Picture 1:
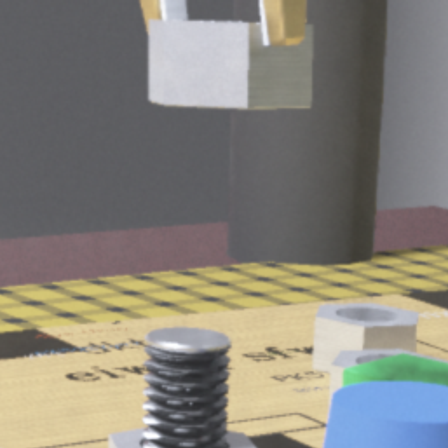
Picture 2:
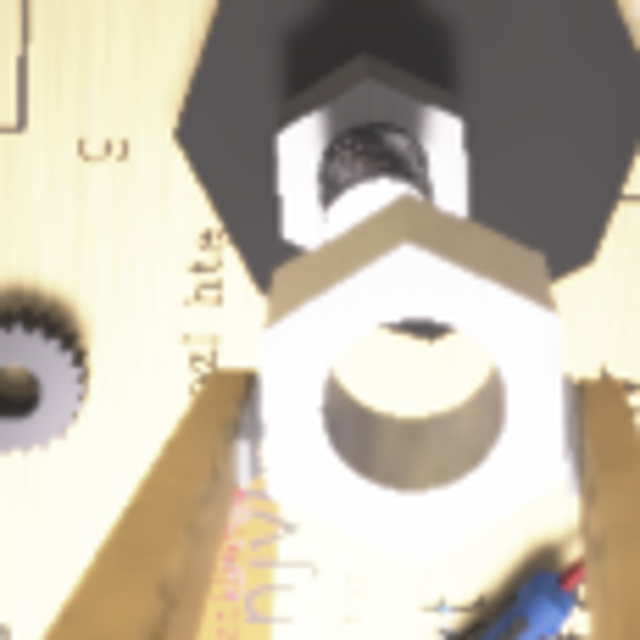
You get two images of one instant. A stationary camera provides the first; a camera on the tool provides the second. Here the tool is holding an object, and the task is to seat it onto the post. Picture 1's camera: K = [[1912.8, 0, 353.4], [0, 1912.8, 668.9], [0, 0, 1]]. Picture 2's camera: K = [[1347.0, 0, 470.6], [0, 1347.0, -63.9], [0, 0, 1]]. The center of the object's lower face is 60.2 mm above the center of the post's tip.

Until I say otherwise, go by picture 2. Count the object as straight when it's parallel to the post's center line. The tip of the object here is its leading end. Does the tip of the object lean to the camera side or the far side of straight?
It leans to the far side, by 2°.

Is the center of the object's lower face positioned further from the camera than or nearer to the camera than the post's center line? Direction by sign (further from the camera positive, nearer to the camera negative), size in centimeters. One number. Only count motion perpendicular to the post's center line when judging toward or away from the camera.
-1.0

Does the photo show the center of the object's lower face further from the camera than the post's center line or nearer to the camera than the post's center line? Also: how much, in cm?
1.0 cm nearer

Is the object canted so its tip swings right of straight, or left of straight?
Right
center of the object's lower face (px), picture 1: [229, 104]
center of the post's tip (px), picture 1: [188, 336]
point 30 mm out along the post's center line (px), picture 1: [191, 223]
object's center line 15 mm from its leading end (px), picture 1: [230, 44]
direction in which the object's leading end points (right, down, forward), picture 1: [-0.03, 0.95, 0.32]
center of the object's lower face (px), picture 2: [413, 335]
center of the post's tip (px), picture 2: [381, 236]
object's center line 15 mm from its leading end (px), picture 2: [414, 386]
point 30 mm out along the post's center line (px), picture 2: [391, 308]
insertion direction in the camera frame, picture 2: [-0.12, -0.18, 0.98]
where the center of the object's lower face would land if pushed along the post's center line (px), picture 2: [387, 184]
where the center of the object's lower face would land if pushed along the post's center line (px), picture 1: [220, 333]
